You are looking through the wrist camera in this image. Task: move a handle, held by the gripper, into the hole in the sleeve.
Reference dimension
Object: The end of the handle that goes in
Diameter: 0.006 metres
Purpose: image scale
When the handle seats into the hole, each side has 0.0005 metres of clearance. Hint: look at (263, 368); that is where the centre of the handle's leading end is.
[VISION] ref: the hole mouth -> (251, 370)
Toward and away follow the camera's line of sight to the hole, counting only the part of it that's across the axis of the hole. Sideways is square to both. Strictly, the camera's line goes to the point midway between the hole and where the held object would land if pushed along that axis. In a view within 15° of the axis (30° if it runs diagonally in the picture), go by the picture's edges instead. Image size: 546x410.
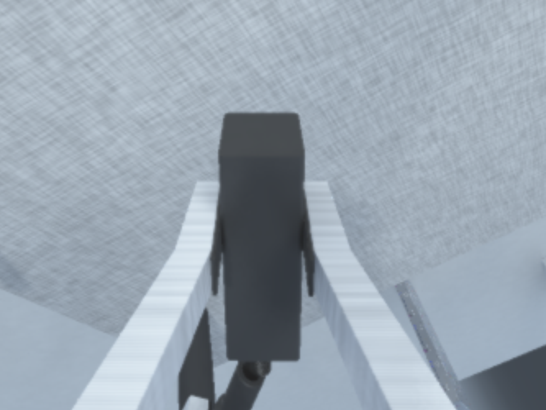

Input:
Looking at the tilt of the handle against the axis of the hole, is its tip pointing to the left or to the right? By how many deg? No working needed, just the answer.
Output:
Right, 17°

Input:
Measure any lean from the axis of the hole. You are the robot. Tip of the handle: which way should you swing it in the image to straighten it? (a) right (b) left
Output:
b

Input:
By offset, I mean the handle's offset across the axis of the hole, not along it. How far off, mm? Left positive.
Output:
-3.2 mm

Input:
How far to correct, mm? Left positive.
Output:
3.2 mm

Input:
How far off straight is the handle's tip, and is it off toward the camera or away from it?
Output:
8°, away from the camera

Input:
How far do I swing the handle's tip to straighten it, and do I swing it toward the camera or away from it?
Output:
8°, toward the camera
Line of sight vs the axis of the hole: 38°
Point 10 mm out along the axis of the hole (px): (260, 350)
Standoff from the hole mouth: 2.5 mm
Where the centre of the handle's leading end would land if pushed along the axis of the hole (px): (261, 372)
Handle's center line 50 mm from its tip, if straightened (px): (311, 261)
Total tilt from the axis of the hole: 18°
